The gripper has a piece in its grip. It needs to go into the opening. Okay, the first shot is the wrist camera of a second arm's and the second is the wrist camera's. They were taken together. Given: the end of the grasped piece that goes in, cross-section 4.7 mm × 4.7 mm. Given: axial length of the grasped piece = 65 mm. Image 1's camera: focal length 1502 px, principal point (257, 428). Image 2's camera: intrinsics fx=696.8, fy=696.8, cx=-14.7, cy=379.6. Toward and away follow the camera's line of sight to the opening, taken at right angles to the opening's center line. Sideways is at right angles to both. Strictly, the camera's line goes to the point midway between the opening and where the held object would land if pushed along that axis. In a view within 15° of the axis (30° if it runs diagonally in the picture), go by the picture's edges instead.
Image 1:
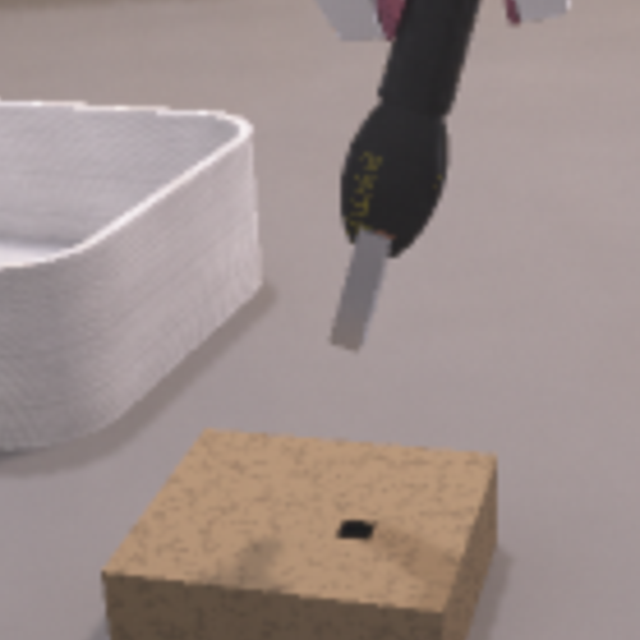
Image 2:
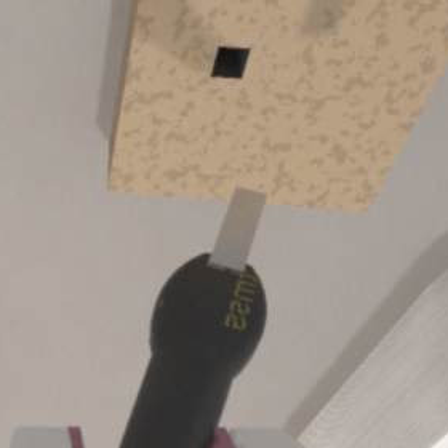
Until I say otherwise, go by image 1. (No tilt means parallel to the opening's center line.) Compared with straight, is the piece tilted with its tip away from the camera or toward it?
It's tilted with its tip away from the camera.

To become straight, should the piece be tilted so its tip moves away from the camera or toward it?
It should be tilted so its tip moves toward the camera.

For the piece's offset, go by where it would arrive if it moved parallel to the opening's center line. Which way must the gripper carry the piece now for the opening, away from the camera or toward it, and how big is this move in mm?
Toward the camera, 7.9 mm.

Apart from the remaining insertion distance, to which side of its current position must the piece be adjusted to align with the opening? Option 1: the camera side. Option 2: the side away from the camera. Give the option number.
1

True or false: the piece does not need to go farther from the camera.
True

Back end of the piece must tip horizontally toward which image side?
Left

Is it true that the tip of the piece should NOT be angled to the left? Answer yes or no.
yes

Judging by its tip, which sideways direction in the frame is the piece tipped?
Left
